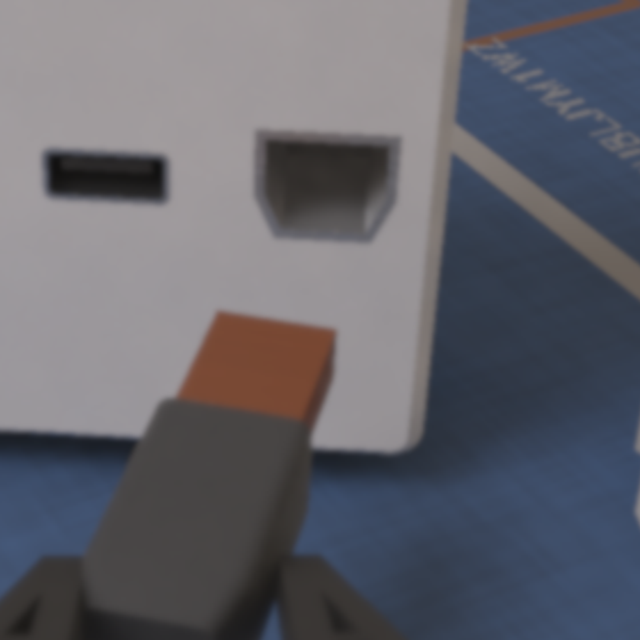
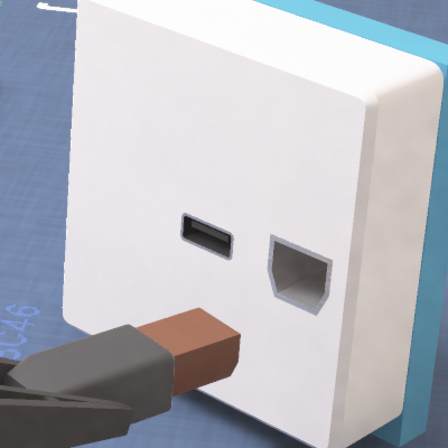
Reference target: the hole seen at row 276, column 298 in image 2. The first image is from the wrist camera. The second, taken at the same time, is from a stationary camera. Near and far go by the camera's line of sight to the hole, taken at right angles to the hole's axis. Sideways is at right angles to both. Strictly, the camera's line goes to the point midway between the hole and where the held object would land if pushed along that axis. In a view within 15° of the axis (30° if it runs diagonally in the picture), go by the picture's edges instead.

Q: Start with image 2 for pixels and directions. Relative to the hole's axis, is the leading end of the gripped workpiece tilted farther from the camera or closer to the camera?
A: closer
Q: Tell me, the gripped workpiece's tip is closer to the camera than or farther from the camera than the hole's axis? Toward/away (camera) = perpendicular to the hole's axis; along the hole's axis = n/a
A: farther
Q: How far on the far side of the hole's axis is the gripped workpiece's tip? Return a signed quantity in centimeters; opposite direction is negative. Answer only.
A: 0.92
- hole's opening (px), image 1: [325, 187]
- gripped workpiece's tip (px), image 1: [275, 359]
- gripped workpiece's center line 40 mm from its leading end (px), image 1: [165, 619]
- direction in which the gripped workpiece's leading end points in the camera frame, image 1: [0.26, -0.65, 0.72]
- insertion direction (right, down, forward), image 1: [0.08, -0.66, 0.74]
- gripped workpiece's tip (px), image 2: [218, 343]
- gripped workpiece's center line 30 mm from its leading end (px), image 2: [91, 386]
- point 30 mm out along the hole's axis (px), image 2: [197, 325]
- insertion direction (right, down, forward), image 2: [0.67, -0.25, 0.70]
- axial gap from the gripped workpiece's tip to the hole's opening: 1.82 cm
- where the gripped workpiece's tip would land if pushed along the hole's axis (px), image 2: [278, 313]
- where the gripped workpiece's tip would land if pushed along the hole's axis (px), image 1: [285, 263]
